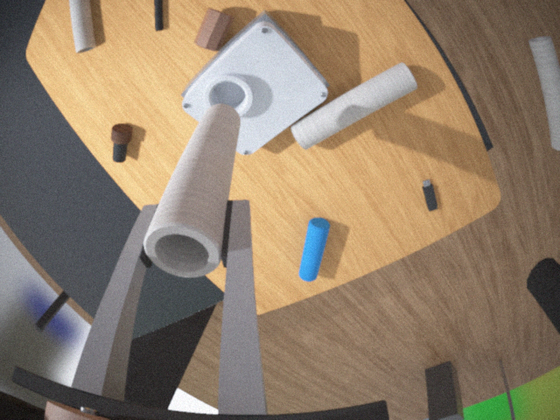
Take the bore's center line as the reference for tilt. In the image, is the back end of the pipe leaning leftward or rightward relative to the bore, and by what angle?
Leftward, 2.6°
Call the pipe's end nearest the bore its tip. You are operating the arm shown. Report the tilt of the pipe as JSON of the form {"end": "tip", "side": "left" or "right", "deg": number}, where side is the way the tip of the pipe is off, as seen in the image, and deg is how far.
{"end": "tip", "side": "right", "deg": 2.6}
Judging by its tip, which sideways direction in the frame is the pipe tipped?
Right
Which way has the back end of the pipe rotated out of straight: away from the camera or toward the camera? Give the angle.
Toward the camera, 9.9°
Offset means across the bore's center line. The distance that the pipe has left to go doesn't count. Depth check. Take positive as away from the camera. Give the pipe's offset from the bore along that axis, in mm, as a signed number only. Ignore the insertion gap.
-2.4
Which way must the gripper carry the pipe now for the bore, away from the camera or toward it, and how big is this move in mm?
Away from the camera, 2.4 mm.
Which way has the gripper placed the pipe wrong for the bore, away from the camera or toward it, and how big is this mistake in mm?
Toward the camera, 2.4 mm.
